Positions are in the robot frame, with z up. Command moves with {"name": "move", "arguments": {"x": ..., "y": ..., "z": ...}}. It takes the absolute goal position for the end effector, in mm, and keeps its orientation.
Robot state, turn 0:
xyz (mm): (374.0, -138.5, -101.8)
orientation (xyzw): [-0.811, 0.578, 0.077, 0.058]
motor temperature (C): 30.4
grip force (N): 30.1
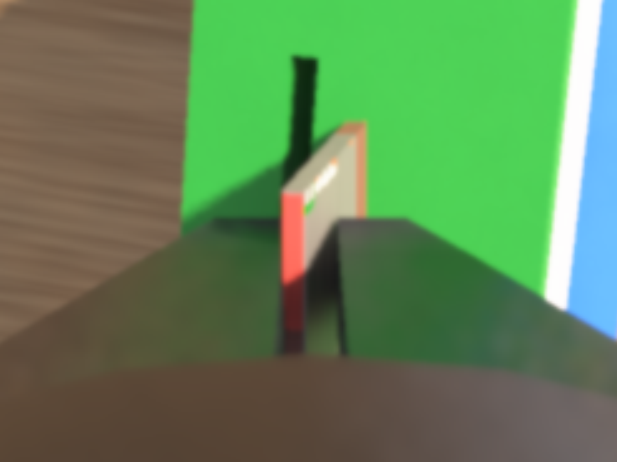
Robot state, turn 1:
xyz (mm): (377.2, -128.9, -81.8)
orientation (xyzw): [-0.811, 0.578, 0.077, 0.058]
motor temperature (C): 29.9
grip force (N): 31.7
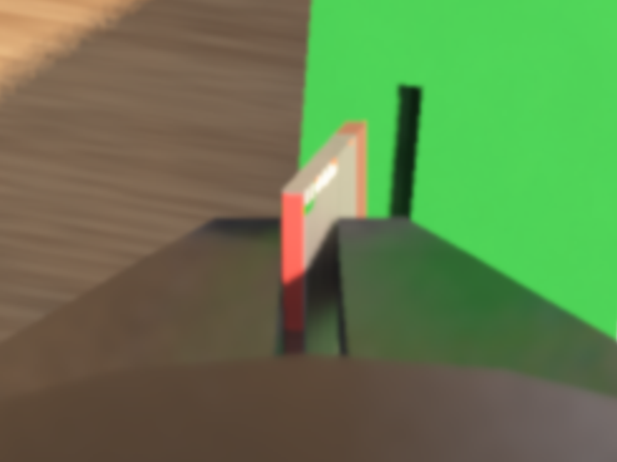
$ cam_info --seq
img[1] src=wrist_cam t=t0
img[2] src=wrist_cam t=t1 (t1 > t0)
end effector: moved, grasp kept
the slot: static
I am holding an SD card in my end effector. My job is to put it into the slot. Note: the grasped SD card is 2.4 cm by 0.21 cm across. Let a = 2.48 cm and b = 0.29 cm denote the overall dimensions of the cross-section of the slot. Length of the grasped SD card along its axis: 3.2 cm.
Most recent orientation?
[-0.811, 0.578, 0.077, 0.058]
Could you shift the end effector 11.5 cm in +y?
{"name": "move", "arguments": {"x": 377.2, "y": -13.9, "z": -81.8}}
